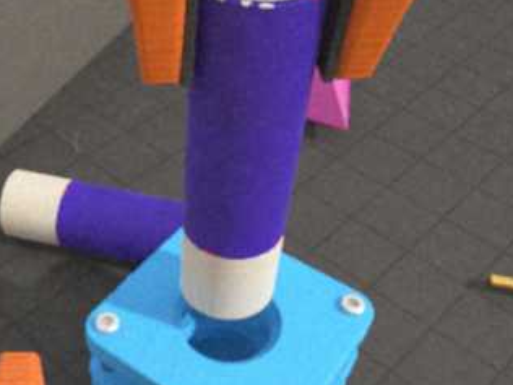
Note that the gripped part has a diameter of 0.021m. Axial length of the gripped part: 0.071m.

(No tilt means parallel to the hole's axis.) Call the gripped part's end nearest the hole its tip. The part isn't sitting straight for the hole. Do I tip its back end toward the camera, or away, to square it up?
Toward
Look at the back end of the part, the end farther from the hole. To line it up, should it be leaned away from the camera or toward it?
Toward it
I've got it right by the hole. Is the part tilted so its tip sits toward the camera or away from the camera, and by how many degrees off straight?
Tip toward the camera, 2°
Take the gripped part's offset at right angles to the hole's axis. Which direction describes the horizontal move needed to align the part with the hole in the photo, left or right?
Right
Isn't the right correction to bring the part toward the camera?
Yes
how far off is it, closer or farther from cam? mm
farther, 4.2 mm
